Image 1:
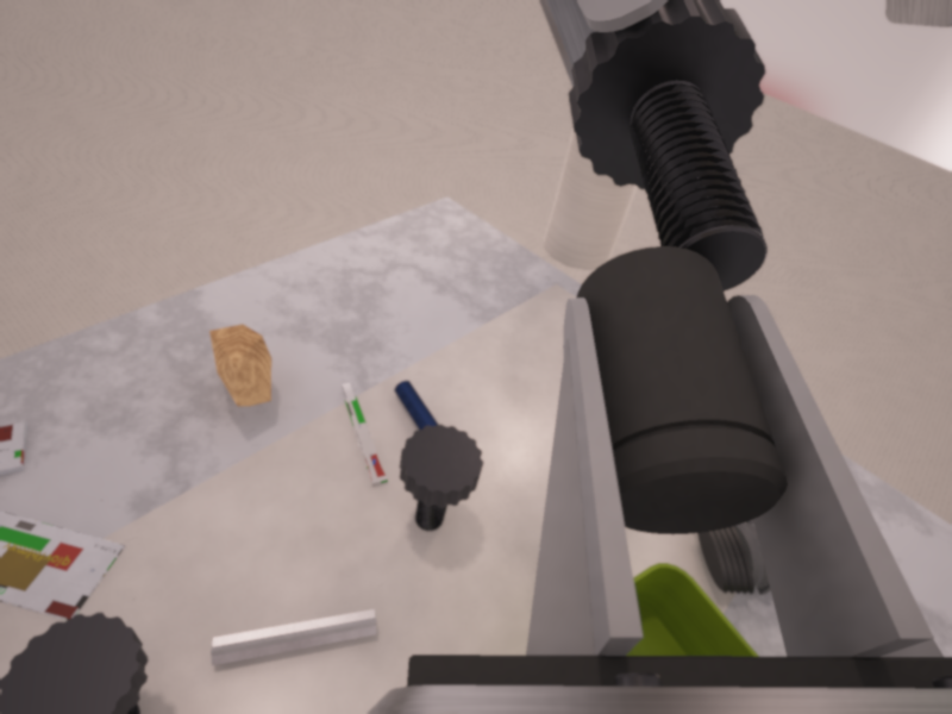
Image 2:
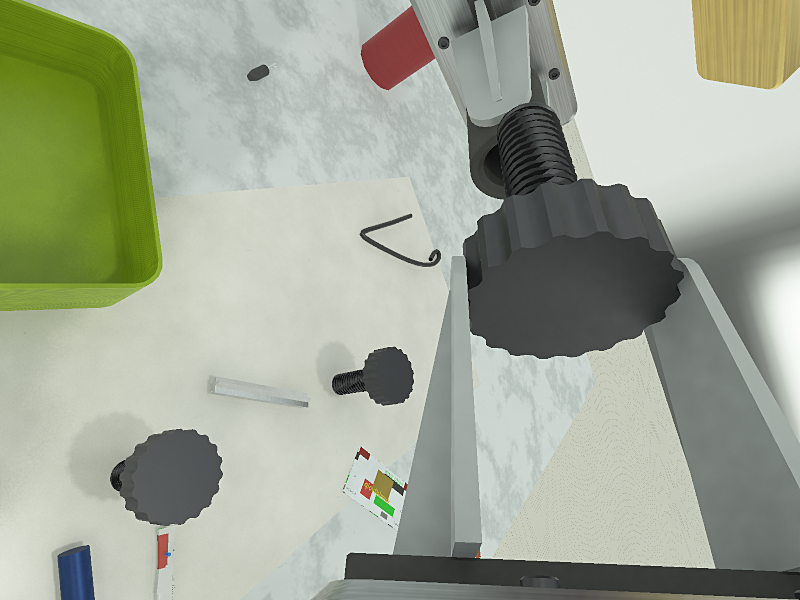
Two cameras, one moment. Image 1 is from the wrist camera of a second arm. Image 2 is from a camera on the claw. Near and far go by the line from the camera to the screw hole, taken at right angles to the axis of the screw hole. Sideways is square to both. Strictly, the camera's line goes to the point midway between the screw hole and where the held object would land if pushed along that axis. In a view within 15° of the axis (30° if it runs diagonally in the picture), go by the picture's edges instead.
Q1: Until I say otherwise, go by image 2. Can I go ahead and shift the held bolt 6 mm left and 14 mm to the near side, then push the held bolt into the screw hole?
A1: No. That move goes the wrong way. Shift the held bolt 6 mm left and 14 mm to the far side. Then guide it straight in.
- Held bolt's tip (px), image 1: (717, 264)
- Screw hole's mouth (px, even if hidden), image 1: (645, 297)
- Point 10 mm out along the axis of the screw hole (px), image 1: (638, 264)
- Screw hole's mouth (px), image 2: (513, 167)
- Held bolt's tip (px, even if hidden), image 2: (527, 129)
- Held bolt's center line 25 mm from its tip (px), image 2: (539, 179)
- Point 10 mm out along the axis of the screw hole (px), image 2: (516, 186)
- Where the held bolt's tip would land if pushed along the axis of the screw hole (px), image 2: (527, 127)
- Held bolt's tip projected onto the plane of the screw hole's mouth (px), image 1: (718, 268)
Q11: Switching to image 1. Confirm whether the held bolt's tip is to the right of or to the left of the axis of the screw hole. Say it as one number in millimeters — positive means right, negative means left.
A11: 15
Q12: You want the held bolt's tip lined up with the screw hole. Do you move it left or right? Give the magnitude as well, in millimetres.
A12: 15 mm left
